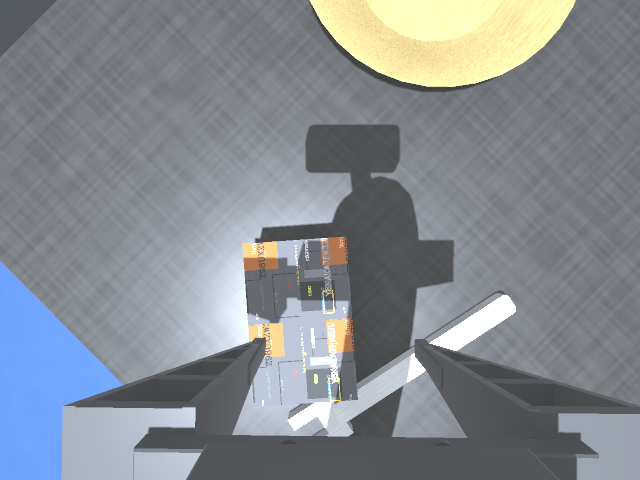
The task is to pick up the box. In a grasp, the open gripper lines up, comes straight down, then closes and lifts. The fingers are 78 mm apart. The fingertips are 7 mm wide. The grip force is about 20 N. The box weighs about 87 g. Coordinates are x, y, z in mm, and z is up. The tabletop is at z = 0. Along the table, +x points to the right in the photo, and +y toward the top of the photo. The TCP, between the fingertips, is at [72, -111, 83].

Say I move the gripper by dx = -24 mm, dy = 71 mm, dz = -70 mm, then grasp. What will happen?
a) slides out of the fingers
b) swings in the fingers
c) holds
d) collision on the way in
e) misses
e

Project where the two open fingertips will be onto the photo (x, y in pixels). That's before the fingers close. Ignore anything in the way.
[251, 220] and [353, 221]

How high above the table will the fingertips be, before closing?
14 mm

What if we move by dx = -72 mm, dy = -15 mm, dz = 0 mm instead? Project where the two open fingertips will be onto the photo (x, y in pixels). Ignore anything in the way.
[128, 374] and [276, 376]

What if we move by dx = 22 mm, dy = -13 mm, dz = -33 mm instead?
[310, 348] and [433, 349]

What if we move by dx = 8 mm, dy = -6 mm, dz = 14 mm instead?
[276, 368] and [439, 370]
